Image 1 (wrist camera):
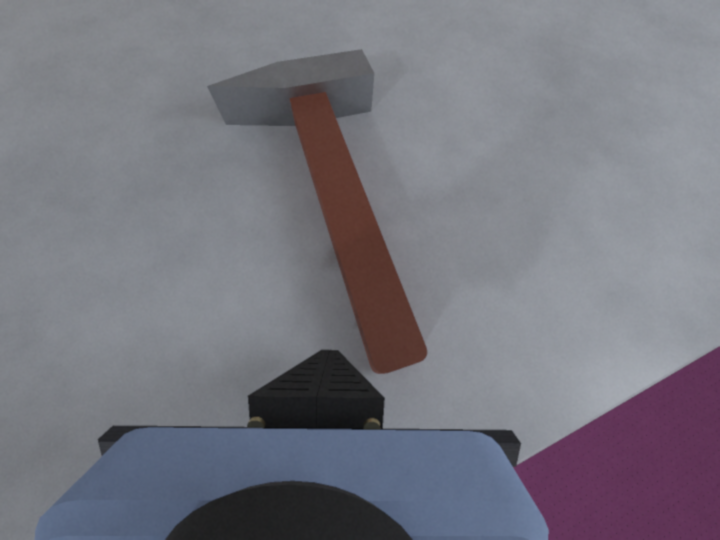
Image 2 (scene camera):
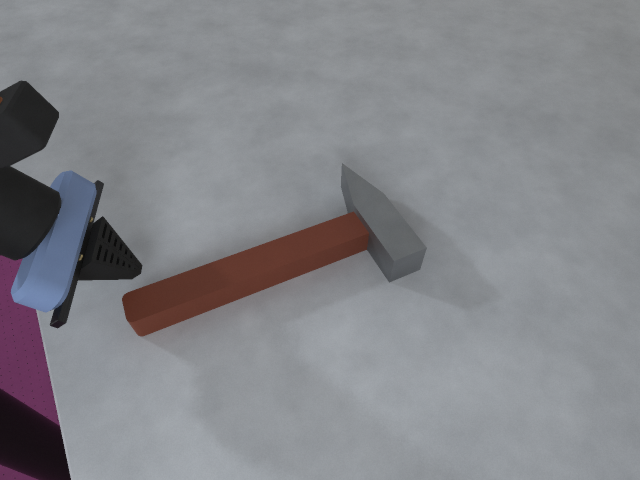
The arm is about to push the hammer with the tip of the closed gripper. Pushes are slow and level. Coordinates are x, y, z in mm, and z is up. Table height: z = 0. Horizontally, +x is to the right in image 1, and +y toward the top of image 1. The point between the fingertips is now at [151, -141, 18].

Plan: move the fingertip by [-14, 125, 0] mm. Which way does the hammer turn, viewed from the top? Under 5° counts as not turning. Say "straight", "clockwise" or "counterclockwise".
counterclockwise

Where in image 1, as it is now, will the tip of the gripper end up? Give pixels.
[317, 163]

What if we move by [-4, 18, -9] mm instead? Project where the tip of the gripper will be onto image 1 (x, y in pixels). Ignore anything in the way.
[324, 327]

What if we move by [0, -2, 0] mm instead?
[330, 363]

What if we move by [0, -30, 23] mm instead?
[321, 442]
